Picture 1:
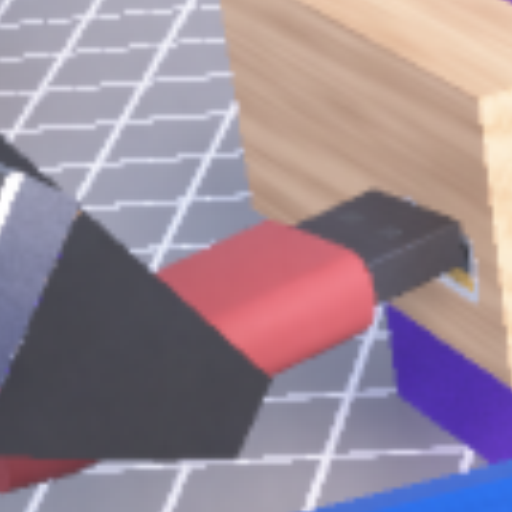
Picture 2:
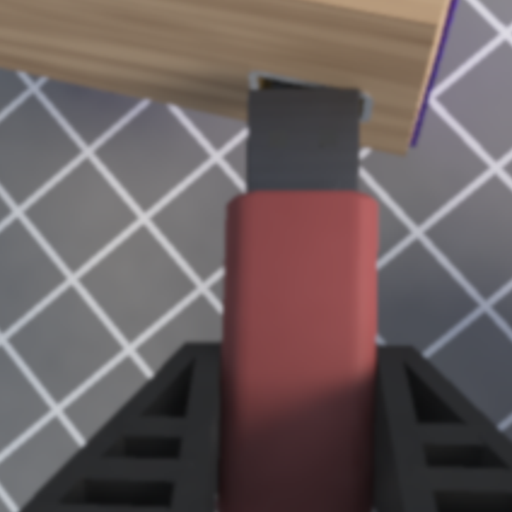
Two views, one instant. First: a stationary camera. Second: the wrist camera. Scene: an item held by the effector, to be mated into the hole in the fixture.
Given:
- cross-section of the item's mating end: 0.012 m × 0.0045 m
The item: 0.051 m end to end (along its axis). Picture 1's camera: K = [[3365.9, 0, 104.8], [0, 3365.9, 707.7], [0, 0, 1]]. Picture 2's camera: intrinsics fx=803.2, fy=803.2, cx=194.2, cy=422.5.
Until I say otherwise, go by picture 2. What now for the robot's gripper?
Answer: Tilt the item's tail end 15 degrees left, pivoting on its tip. Roll it 4 degrees counterclockwise, as seen from its tail end. Move the item 0.7 mm right and 2.7 mm farther from the camera. Then slide it straight in.
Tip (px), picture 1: (419, 225)
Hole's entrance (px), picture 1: (440, 249)
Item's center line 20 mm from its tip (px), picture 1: (250, 306)
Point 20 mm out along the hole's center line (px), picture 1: (242, 312)
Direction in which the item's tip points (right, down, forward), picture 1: [0.79, -0.42, 0.45]
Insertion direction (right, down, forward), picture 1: [0.92, -0.32, 0.25]
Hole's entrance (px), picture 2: (310, 96)
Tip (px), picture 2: (303, 97)
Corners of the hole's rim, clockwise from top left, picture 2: (256, 74), (364, 97), (362, 118), (259, 96)
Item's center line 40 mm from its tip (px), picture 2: (295, 460)
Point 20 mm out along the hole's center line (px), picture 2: (260, 263)
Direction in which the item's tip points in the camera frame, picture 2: [0.03, -1.00, 0.08]
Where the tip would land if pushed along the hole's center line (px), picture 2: (307, 83)
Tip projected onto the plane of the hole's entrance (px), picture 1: (435, 220)
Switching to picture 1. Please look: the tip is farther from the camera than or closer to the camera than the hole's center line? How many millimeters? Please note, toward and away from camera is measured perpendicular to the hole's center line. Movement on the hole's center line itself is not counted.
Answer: Closer, 0.9 mm
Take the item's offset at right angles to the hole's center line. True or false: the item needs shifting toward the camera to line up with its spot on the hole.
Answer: False
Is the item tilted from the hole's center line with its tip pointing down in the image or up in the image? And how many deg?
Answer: Up, 7 degrees
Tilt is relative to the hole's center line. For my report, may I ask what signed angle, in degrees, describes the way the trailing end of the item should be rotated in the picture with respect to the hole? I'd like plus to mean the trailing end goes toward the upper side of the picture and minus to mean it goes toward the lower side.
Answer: +7°
